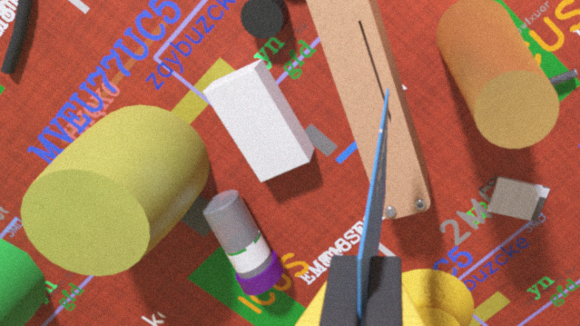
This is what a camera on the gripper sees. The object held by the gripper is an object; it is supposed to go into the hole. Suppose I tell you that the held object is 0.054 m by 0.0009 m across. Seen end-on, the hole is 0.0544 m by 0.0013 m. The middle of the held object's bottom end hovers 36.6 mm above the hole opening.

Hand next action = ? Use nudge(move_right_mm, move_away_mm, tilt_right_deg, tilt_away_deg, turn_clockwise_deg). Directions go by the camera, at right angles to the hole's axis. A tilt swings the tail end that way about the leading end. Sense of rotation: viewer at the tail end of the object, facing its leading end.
nudge(-7.7, -18.0, 2, -8, -18)
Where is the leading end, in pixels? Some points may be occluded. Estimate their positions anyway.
(386, 144)
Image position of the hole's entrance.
(376, 74)
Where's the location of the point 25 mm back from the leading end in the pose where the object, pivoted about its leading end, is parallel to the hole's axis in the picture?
(383, 175)
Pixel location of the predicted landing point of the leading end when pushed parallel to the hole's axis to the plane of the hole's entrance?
(388, 110)
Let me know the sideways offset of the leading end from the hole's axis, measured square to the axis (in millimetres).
19.5
